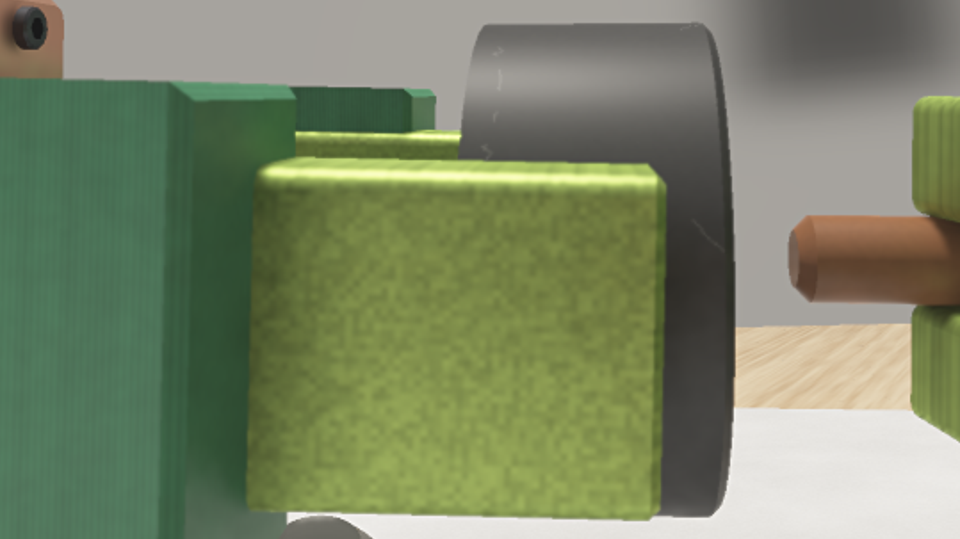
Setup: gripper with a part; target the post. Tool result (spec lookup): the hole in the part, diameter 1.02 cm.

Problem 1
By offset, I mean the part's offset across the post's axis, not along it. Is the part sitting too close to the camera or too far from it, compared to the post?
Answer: Too far
